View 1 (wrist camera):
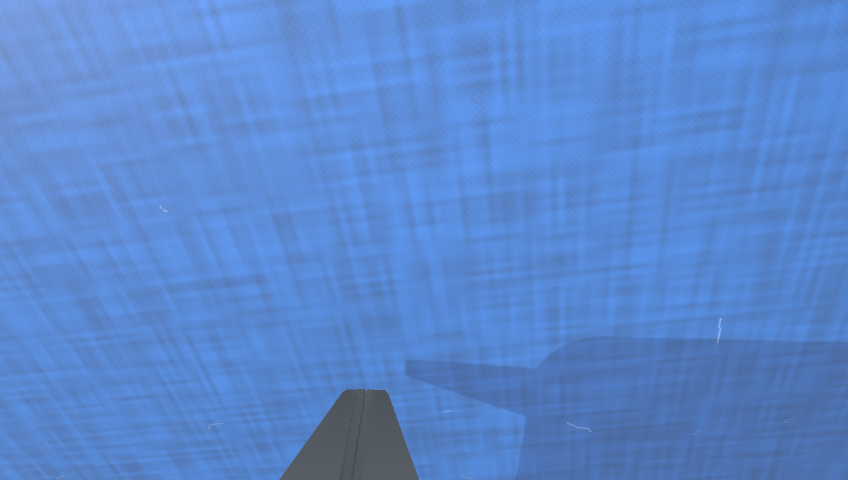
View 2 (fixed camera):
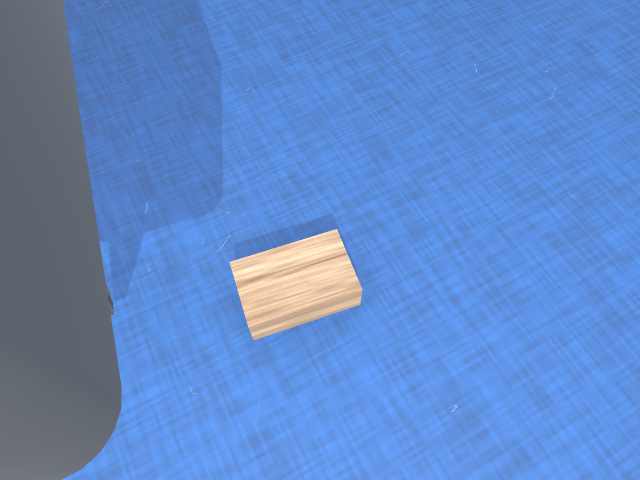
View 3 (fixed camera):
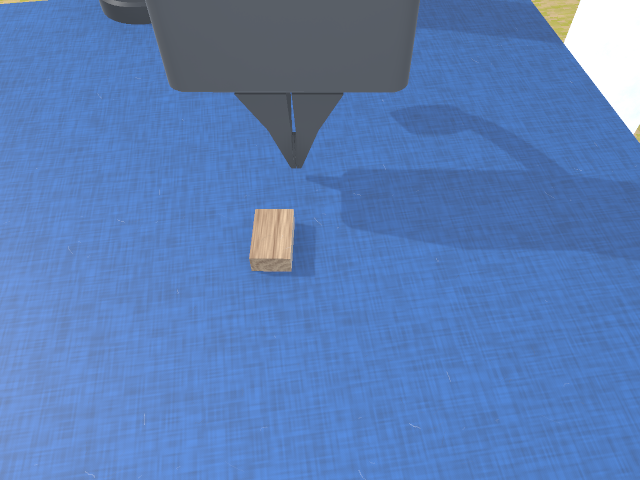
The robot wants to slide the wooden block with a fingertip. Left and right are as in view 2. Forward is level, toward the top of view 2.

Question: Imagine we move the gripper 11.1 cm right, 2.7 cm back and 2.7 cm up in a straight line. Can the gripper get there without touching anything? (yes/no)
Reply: yes
